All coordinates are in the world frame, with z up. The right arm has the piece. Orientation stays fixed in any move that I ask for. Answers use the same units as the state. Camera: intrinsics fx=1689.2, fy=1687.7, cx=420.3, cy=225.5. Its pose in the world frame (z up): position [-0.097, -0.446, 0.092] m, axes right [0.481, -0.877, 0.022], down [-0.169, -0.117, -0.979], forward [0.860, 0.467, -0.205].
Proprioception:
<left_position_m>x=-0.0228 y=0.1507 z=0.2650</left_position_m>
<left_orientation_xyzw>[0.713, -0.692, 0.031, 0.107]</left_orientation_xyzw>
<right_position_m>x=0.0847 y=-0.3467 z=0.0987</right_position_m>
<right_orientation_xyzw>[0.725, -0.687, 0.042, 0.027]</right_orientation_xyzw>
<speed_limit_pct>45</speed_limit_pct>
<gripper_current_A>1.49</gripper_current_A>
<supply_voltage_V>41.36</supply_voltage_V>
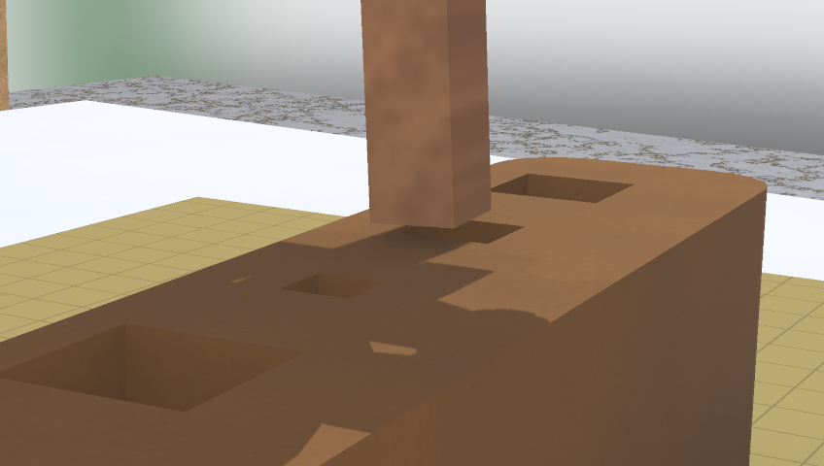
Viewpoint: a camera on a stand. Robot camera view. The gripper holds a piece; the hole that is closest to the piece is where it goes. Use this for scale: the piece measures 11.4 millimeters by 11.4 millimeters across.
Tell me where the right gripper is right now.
x=0.0847 y=-0.3467 z=0.0987
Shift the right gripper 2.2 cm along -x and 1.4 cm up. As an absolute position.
x=0.0627 y=-0.3467 z=0.1127
